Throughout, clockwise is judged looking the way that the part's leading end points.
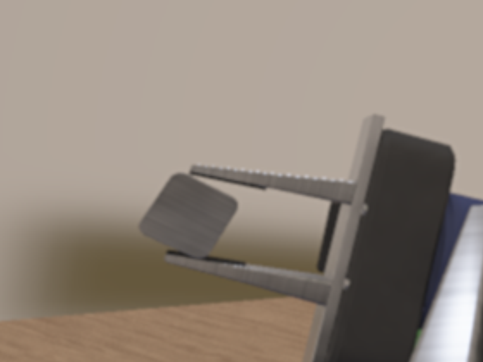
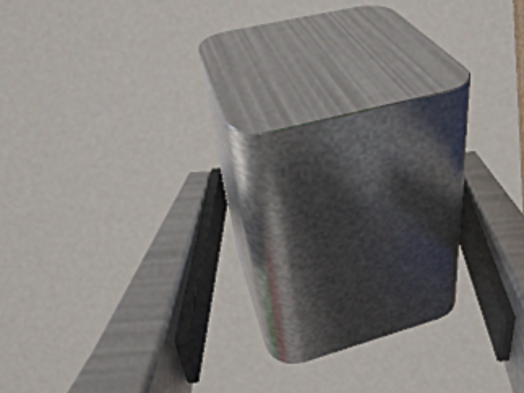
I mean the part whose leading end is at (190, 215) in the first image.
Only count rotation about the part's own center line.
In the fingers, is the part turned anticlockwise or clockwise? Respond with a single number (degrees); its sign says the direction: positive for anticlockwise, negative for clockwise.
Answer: 16
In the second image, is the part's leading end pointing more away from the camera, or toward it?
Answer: away
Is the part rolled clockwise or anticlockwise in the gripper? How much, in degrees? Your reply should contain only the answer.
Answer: 16 degrees anticlockwise
